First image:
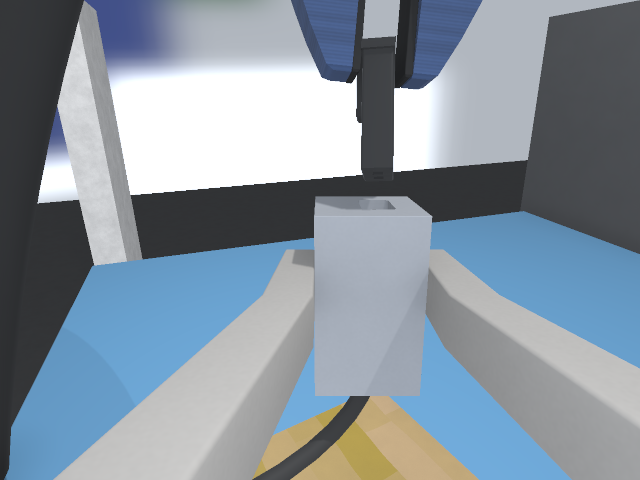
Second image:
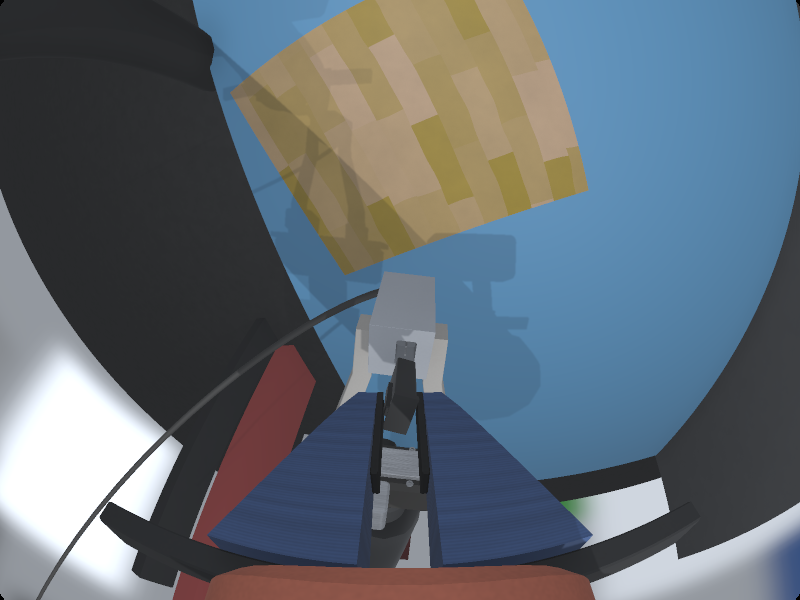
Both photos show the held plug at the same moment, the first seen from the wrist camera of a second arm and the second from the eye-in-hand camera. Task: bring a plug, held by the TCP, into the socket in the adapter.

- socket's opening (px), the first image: (375, 204)
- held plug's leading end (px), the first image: (377, 175)
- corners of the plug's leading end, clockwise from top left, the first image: (360, 169), (393, 168), (393, 181), (364, 181)
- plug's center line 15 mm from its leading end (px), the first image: (378, 108)
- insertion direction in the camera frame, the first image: [0.00, 0.97, 0.26]
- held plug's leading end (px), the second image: (402, 372)
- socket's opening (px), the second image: (405, 353)
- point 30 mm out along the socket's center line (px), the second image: (397, 418)
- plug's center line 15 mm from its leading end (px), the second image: (401, 393)
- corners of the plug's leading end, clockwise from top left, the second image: (398, 356), (415, 361), (406, 388), (389, 383)
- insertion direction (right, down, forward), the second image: [0.09, -0.53, 0.84]
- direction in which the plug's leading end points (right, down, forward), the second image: [0.03, -0.22, 0.97]
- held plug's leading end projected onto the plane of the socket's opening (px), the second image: (404, 359)
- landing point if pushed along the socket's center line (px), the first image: (376, 207)
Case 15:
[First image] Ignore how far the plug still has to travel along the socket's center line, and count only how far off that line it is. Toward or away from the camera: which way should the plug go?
Away from the camera
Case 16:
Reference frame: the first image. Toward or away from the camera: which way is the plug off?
Toward the camera
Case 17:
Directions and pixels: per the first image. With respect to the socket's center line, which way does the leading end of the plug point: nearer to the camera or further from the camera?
nearer
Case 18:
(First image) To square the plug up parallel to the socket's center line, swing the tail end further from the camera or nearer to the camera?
nearer
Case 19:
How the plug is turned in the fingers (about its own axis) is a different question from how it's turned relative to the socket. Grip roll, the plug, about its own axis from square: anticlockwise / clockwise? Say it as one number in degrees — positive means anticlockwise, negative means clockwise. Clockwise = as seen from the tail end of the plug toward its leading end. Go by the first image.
-16.2
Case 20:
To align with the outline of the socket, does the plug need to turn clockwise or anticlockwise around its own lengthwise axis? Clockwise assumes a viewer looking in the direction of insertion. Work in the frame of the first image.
anticlockwise
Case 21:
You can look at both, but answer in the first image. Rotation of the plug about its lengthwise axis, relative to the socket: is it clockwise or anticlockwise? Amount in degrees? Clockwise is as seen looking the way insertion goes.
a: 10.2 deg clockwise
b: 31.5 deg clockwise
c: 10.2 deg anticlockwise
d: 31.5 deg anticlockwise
a
